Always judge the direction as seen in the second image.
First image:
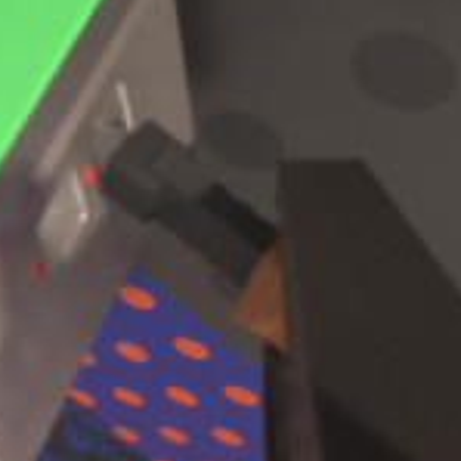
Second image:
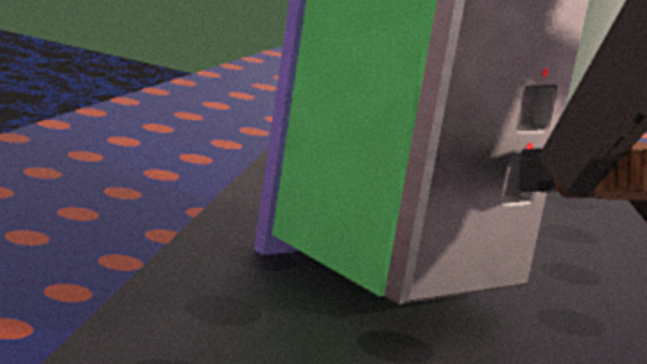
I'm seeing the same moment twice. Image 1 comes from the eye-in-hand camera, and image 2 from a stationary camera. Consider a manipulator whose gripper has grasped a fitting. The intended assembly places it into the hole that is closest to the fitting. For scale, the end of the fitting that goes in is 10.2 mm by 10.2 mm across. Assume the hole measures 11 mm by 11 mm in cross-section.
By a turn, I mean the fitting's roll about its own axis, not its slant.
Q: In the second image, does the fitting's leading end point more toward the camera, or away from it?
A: away
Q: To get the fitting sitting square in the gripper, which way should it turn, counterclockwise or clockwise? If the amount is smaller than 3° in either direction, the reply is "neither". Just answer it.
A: clockwise
